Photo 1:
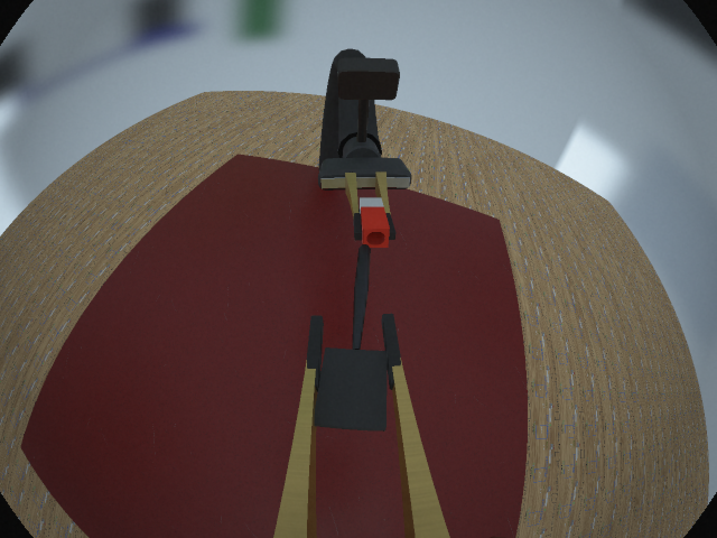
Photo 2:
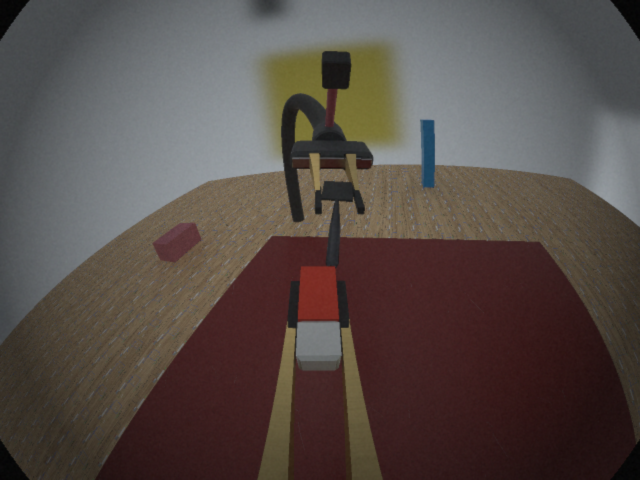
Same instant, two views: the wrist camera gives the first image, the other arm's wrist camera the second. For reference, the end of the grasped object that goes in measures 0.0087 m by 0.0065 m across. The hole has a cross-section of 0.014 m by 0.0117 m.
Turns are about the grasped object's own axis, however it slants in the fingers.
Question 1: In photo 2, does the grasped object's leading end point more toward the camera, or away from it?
toward
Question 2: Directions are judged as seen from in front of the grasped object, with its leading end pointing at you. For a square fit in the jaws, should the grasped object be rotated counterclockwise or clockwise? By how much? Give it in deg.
0 degrees
